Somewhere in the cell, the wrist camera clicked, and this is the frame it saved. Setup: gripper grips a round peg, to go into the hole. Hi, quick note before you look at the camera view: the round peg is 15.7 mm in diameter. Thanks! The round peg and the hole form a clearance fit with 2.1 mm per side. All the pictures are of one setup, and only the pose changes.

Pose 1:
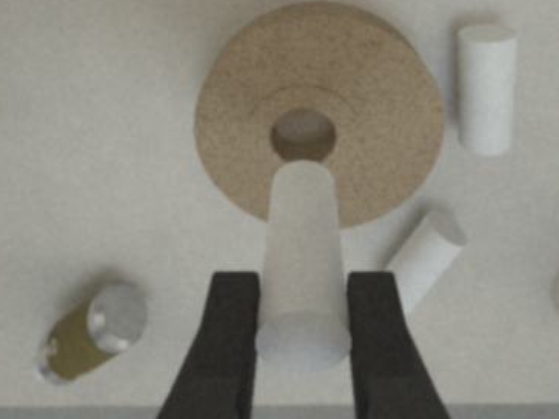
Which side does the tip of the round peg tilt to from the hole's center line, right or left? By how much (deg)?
0 degrees

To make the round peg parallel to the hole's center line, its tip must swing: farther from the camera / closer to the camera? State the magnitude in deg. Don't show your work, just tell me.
0 degrees

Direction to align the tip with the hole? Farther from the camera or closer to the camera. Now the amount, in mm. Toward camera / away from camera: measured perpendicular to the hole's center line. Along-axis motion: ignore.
0 mm

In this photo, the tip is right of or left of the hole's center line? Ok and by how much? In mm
0 mm

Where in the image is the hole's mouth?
(303, 138)

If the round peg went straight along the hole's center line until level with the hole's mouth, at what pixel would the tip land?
(303, 138)

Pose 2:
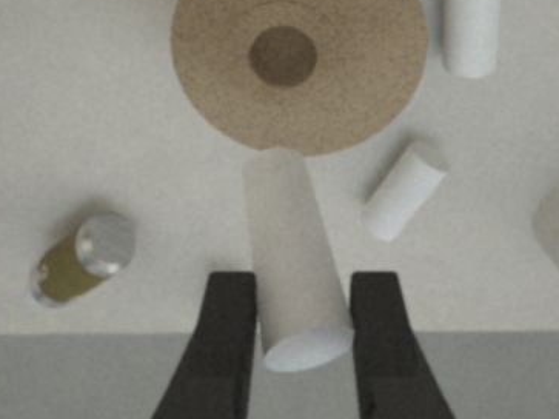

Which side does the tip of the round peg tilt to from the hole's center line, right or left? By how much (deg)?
Left, 14 degrees

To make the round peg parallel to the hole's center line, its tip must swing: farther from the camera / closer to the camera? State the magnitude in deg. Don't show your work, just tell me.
Farther, 7 degrees

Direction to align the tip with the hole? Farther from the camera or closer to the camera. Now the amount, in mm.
Closer, 15 mm

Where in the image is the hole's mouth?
(283, 58)

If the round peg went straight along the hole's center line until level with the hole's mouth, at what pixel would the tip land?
(280, 102)

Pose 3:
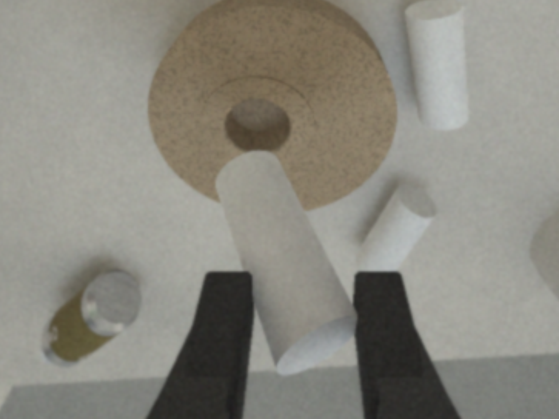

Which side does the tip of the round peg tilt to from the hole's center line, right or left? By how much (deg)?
Left, 26 degrees

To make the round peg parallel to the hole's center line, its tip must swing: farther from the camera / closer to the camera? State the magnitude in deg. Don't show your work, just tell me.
Farther, 5 degrees

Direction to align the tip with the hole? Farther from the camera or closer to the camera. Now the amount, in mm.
Farther, 6 mm

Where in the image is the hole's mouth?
(257, 127)

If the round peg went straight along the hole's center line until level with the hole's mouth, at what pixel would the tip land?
(258, 112)

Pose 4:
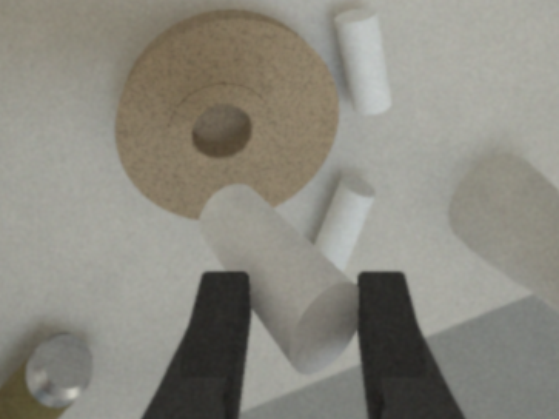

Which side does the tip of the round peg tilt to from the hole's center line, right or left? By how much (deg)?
Left, 19 degrees

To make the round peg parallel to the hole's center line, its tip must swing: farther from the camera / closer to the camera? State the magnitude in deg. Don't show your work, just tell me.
Closer, 2 degrees

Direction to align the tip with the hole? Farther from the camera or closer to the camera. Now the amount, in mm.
0 mm

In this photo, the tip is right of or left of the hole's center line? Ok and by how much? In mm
Left, 2 mm

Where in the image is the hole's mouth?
(222, 132)

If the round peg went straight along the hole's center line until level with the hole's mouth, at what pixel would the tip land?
(215, 134)

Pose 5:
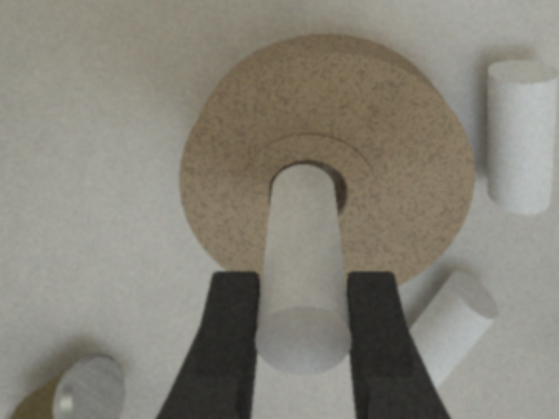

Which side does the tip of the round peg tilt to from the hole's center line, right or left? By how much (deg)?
0 degrees

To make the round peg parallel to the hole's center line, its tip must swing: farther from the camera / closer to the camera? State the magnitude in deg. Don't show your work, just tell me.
0 degrees

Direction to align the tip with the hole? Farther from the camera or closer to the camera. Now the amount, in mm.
Farther, 1 mm

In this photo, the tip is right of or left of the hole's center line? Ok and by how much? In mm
Left, 1 mm

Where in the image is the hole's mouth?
(308, 195)

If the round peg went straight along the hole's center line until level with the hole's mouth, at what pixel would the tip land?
(303, 190)

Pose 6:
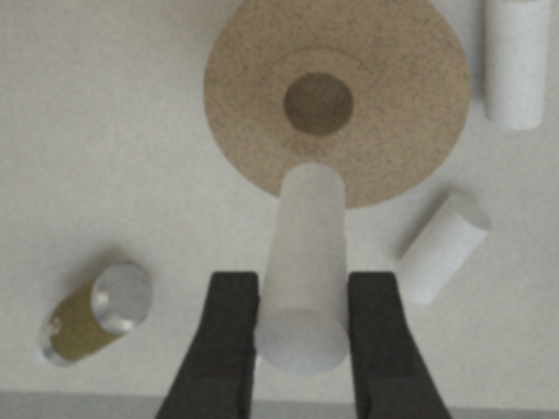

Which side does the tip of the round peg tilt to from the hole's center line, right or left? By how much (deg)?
Right, 2 degrees

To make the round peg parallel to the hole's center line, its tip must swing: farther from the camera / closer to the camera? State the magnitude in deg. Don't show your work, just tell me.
Closer, 1 degree

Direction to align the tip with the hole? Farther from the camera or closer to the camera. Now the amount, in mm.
Closer, 14 mm

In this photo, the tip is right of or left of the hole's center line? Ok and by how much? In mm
Left, 1 mm

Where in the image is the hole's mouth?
(318, 105)

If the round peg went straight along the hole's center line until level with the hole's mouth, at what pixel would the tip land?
(314, 147)
